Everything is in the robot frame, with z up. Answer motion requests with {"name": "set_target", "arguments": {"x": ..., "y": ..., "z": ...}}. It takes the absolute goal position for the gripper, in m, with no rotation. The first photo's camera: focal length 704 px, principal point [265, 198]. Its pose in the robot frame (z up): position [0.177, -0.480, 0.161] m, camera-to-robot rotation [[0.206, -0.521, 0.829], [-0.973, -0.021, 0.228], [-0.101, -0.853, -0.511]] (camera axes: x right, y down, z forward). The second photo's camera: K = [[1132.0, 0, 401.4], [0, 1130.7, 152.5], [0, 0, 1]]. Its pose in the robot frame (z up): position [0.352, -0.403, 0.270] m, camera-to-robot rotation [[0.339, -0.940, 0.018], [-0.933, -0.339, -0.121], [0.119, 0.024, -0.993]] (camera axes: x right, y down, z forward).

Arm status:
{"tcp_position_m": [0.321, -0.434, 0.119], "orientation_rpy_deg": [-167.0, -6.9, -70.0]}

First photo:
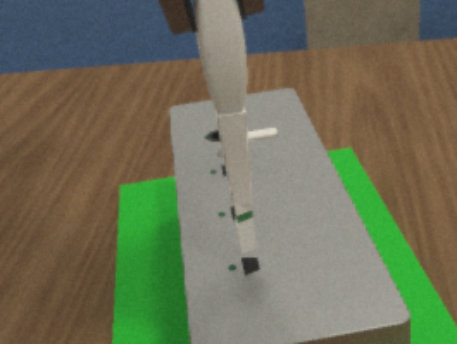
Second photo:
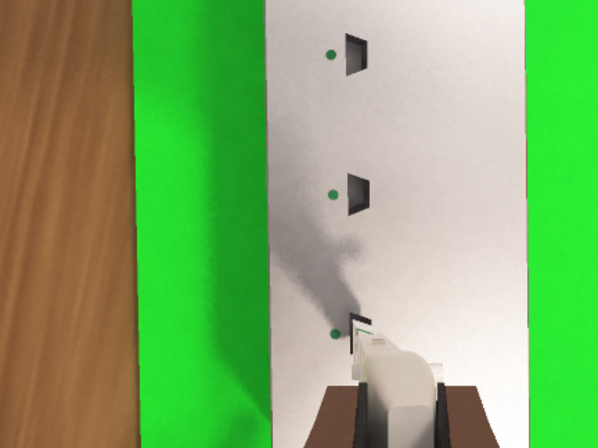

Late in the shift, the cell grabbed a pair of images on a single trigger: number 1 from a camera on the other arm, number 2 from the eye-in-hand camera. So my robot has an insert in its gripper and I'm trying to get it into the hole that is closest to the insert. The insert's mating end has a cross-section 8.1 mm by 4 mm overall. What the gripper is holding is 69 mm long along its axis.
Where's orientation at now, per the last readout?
[-167.0, -6.9, -70.0]

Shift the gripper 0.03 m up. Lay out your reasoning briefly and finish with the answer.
Now at [0.321, -0.434, 0.119]
Move by [0.000, 0.000, 0.030]
x: 0.321 + 0.000 = 0.321
y: -0.434 + 0.000 = -0.434
z: 0.119 + 0.030 = 0.149
Answer: {"name": "set_target", "arguments": {"x": 0.321, "y": -0.434, "z": 0.149}}
